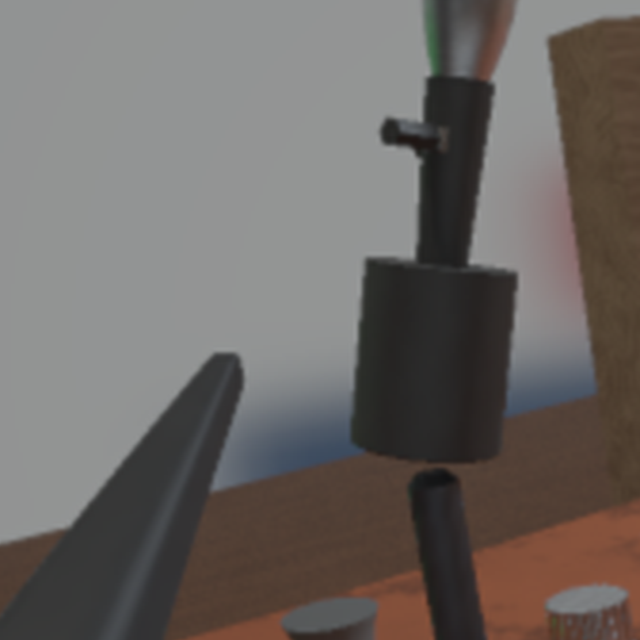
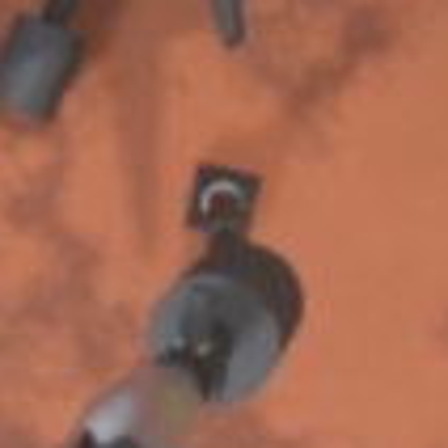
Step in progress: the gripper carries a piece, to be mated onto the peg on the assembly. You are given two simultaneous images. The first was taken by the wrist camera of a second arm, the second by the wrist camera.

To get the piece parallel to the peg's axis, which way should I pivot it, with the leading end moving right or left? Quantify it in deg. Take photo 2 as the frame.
left, 13 deg
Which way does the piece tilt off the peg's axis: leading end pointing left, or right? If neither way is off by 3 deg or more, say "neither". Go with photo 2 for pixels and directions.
right
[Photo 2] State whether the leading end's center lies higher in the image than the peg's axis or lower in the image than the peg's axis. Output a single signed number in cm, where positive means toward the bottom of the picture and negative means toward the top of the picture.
0.3
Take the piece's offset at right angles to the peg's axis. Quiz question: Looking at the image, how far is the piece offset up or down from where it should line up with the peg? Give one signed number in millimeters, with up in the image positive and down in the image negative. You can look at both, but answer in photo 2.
-3 mm
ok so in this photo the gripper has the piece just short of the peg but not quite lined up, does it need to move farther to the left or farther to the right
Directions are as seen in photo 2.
farther to the left
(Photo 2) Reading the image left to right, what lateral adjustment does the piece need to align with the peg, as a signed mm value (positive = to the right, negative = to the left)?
-2 mm
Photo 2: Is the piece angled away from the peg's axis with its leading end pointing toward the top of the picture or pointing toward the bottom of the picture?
up
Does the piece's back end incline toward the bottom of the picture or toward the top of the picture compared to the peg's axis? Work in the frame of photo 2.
down
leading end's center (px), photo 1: (425, 446)
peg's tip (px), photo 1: (431, 472)
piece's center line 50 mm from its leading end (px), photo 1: (467, 17)
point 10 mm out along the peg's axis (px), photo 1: (416, 386)
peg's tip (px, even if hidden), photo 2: (230, 275)
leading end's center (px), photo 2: (244, 300)
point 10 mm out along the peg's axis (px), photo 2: (231, 285)
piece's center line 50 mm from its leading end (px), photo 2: (153, 414)
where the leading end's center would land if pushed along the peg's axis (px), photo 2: (243, 298)
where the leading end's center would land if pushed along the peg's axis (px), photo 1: (428, 465)
